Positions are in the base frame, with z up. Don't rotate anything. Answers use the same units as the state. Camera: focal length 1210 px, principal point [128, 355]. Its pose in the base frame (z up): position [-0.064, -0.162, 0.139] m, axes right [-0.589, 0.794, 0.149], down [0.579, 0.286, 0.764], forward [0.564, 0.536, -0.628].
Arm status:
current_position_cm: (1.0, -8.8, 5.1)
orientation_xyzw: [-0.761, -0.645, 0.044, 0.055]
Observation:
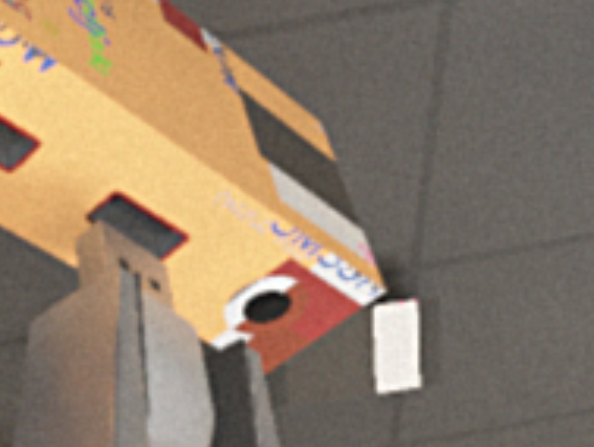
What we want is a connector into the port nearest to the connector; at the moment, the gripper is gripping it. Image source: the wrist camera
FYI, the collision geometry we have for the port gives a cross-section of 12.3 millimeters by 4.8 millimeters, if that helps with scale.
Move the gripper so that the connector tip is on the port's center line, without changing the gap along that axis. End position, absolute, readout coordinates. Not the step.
(0.7, -8.8, 5.1)
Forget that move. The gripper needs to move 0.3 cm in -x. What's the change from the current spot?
(-0.3, 0.0, 0.0)
